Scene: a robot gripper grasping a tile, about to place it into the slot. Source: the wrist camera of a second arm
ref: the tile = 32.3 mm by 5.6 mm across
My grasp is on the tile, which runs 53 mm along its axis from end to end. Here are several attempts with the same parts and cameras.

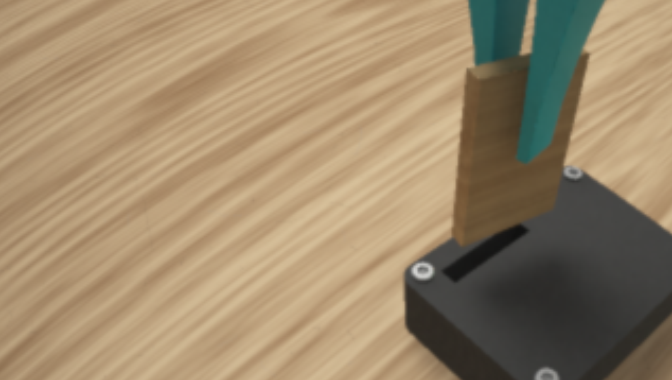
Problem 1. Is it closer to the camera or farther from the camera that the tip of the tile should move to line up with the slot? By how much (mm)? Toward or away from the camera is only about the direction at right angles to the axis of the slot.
Farther, 2.0 mm
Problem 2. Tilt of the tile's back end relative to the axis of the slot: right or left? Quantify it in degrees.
Right, 1 degree
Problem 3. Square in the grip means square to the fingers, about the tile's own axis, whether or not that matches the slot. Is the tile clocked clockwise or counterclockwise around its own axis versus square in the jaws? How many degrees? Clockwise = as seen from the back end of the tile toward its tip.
Clockwise, 19 degrees
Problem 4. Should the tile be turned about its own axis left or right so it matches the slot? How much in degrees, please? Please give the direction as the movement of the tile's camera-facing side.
Right, 11 degrees
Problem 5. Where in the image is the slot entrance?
x=486, y=250

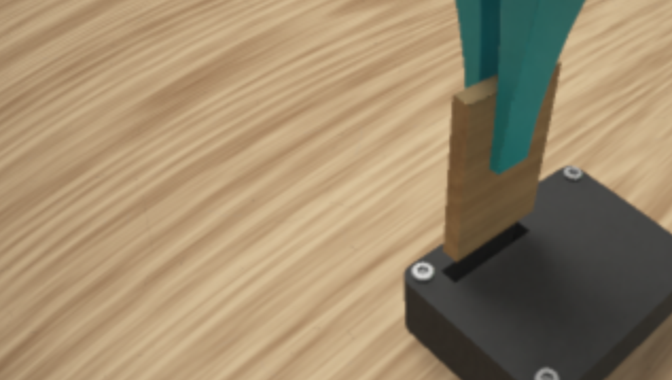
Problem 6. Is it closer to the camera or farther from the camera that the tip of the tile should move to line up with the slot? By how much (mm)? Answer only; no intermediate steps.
0.0 mm
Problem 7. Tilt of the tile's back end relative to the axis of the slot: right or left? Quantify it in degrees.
0 degrees
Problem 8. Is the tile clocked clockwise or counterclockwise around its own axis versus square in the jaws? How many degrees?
0 degrees
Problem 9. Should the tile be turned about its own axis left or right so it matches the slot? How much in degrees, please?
0 degrees
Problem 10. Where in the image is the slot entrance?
x=486, y=250
